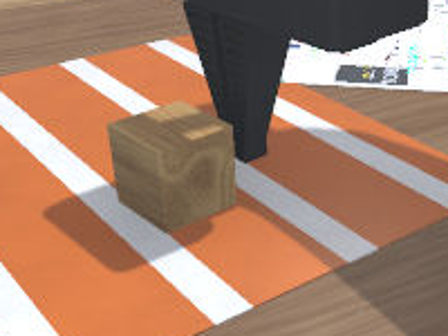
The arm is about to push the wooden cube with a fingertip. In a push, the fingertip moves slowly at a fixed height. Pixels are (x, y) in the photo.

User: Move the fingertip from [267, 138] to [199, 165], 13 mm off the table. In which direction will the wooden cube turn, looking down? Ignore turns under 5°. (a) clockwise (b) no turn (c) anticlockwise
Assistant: b
